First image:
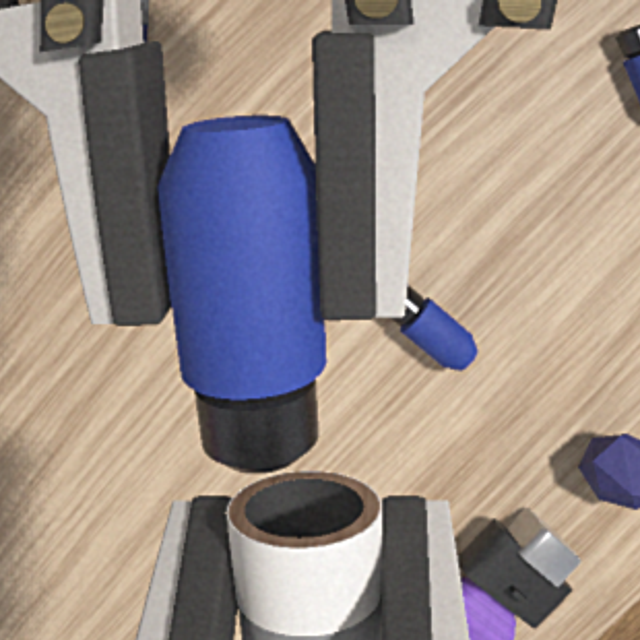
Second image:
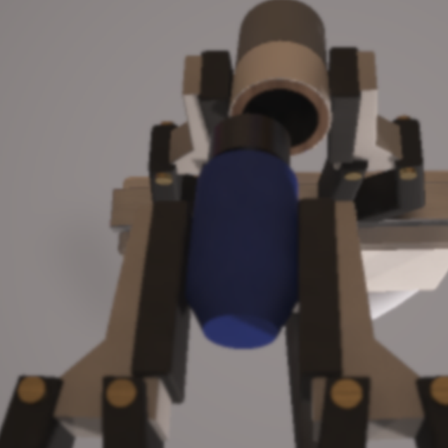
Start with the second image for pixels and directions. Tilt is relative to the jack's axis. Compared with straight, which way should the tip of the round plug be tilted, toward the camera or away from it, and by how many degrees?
Away from the camera, 6.0°
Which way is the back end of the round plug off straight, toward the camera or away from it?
Away from the camera, by 6.0°.
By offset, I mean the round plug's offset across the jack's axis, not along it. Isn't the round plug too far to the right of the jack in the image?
No
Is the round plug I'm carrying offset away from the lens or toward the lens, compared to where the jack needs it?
It's offset toward the lens.
